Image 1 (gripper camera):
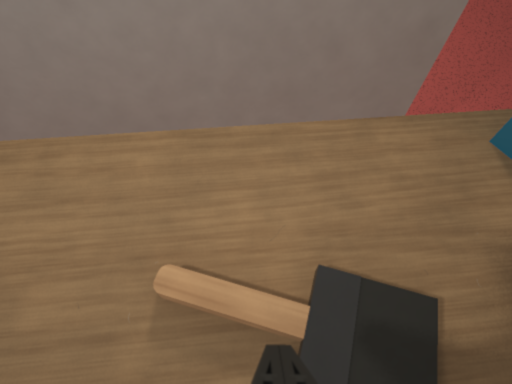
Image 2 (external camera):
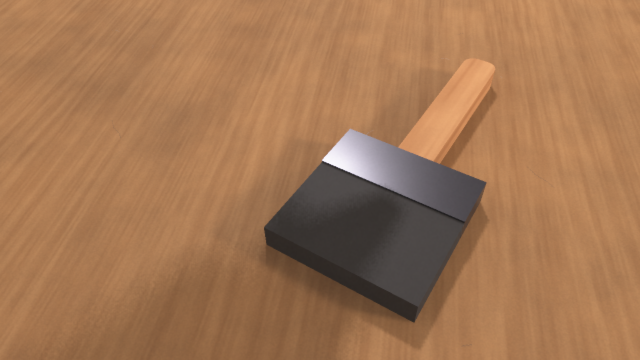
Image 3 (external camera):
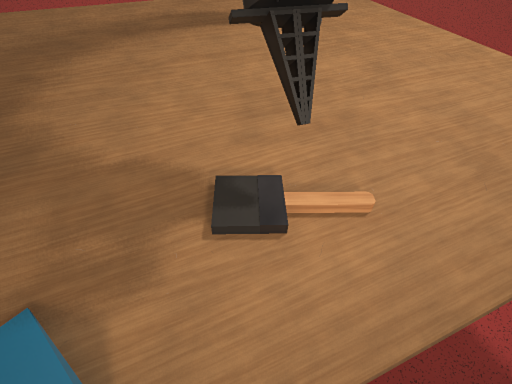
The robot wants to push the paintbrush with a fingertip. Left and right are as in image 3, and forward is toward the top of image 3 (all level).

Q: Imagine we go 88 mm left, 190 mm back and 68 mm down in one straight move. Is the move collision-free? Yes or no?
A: Yes
